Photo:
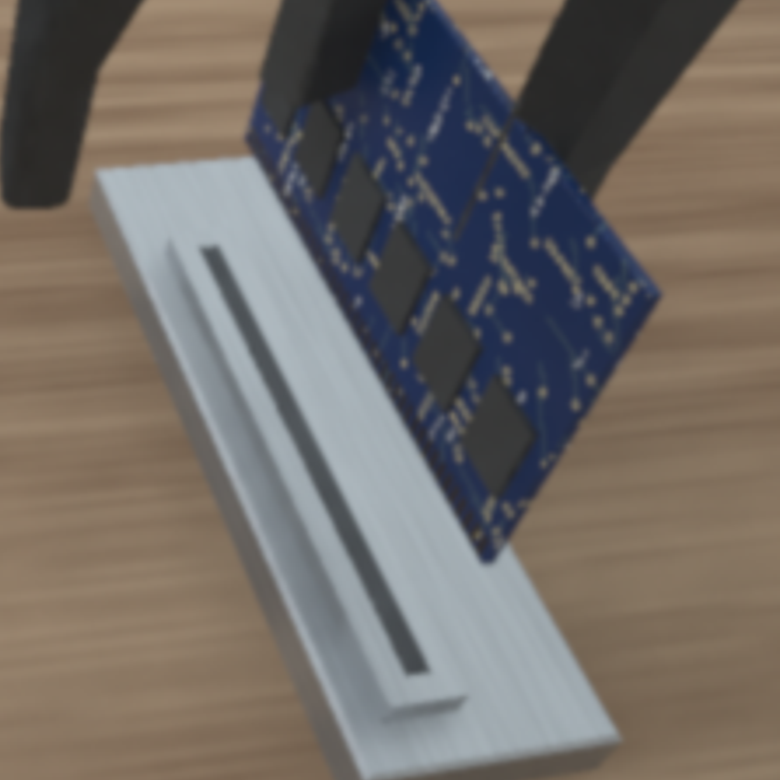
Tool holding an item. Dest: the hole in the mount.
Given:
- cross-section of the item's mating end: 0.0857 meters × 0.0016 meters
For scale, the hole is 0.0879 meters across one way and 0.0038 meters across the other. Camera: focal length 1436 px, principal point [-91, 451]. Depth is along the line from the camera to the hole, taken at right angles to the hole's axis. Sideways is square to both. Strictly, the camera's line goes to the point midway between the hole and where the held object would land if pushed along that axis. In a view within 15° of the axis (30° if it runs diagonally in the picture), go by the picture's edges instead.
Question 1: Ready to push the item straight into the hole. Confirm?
Yes. It's lined up and straight, so push it straight in.
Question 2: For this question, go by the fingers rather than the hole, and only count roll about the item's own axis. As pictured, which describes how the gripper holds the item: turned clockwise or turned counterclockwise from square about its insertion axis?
It's held turned clockwise from square.
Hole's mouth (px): [300, 434]
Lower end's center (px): [352, 325]
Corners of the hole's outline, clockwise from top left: [198, 247], [218, 245], [432, 672], [406, 676]
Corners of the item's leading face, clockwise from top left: [247, 147], [257, 147], [485, 552], [474, 553]
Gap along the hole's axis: 24 mm
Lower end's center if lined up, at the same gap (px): [347, 322]
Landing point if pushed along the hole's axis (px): [305, 436]
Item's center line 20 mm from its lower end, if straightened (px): [397, 217]
